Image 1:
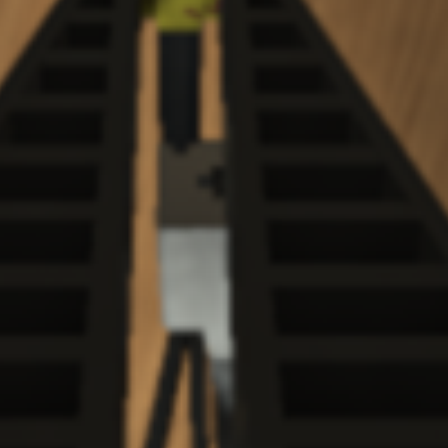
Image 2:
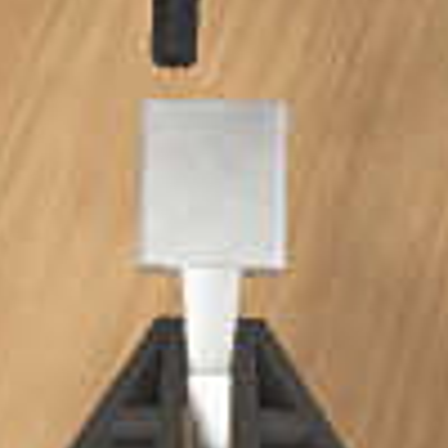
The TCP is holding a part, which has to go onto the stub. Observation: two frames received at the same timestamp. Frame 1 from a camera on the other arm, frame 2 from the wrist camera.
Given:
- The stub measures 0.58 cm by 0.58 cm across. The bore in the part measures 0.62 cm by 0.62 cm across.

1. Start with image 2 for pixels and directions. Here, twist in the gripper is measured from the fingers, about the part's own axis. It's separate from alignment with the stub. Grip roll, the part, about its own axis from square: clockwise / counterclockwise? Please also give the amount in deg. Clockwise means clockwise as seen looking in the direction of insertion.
0°

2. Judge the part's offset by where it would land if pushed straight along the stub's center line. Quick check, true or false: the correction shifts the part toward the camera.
False

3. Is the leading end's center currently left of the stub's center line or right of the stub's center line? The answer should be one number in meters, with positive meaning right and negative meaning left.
0.005
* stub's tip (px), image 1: (179, 144)
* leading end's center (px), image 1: (220, 181)
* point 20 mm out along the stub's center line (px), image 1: (179, 248)
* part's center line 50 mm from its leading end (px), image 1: (227, 414)
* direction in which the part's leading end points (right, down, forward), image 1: [-0.04, -0.82, -0.57]
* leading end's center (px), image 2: (214, 112)
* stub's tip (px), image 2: (172, 67)
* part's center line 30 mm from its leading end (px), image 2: (209, 358)
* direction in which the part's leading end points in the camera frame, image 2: [0.02, -1.00, 0.05]
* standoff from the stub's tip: 0.005 m
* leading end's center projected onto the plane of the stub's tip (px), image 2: (216, 67)
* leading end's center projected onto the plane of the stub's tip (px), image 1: (220, 151)

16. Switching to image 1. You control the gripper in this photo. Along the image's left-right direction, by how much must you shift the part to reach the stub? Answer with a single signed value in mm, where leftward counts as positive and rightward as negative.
+5 mm

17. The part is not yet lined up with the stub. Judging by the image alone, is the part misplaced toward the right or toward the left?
Toward the right
